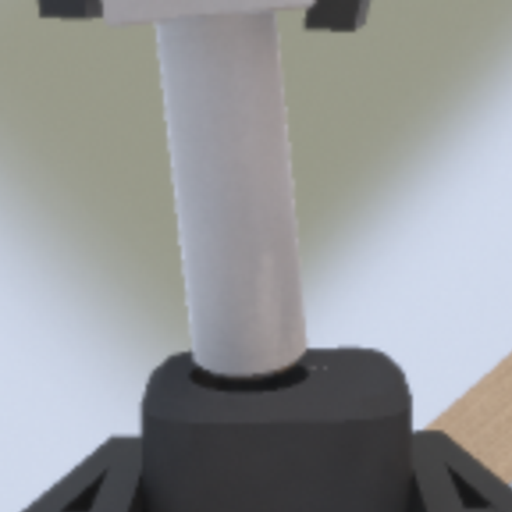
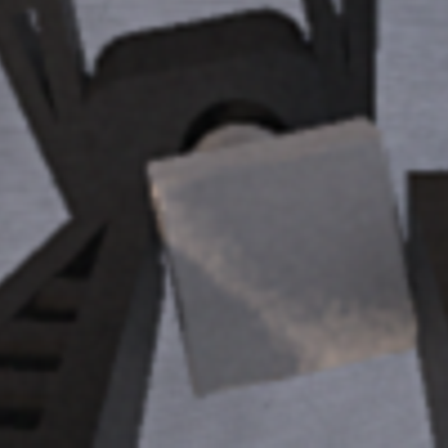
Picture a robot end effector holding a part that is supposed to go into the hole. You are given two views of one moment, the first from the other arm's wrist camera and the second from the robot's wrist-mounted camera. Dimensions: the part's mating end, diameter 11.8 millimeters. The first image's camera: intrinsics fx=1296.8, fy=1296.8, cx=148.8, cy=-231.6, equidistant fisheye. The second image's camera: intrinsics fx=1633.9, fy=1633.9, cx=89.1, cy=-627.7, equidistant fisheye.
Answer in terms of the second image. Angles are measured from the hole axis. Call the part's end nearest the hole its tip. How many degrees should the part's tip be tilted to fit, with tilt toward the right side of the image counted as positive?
4°

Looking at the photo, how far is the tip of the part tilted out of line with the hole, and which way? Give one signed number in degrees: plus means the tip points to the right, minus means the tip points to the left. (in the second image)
-4°

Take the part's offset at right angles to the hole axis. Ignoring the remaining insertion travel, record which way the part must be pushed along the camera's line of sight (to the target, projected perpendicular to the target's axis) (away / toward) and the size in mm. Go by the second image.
Toward, 2.7 mm

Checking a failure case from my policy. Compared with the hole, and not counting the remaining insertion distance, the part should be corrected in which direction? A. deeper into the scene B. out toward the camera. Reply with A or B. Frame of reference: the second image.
B

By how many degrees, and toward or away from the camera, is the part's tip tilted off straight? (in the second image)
10 degrees, away from the camera.

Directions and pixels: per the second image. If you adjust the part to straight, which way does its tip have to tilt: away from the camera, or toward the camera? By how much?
Toward the camera, 10 degrees

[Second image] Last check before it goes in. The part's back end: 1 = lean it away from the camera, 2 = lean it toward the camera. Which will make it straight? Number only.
1
